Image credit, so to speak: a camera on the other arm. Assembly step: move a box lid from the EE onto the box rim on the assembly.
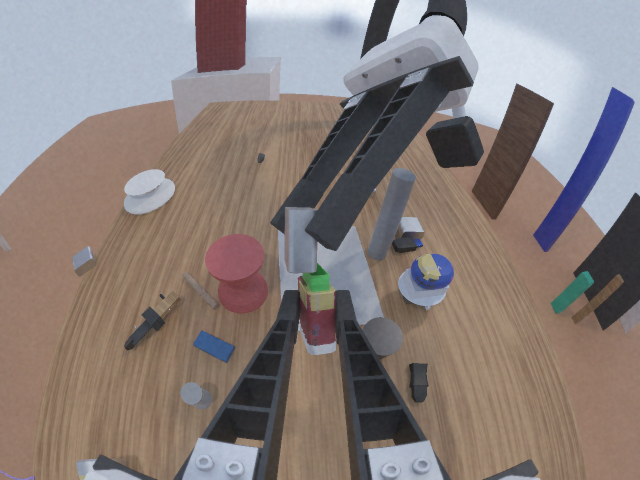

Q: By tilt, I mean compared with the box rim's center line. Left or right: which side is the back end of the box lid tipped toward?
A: Right
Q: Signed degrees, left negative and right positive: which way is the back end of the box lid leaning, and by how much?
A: +3°
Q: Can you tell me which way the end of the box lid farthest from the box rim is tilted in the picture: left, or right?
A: Right
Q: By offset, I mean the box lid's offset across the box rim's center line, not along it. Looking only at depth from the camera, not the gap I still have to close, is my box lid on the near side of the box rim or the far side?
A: It's on the near side.
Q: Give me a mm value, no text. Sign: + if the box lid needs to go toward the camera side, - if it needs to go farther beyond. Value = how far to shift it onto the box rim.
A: -8
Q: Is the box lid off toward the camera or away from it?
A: toward
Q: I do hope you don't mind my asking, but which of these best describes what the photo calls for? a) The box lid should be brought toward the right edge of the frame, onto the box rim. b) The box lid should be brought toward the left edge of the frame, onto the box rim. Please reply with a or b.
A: a
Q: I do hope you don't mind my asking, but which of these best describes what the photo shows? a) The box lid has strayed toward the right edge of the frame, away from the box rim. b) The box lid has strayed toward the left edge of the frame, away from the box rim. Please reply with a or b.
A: b
